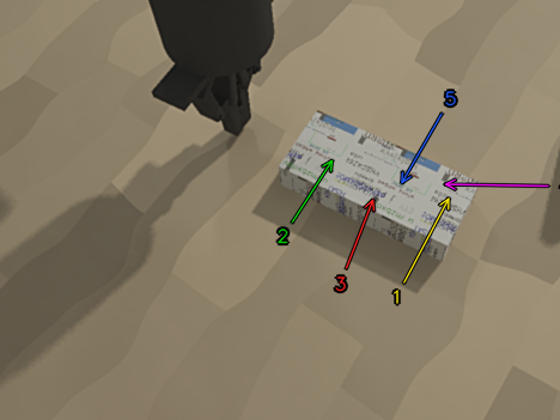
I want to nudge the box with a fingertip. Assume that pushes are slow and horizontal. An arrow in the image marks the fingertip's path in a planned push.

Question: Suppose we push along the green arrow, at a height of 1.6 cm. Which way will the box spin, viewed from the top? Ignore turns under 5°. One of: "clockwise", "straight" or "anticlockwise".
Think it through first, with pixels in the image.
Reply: The push goes from [292, 222] to [332, 160].
In the image, it goes mostly up.
The center of mass is at [378, 183].
The push's line passes left of the center of mass.
Pushing up, left of the center of mass, turns it clockwise.
Answer: clockwise
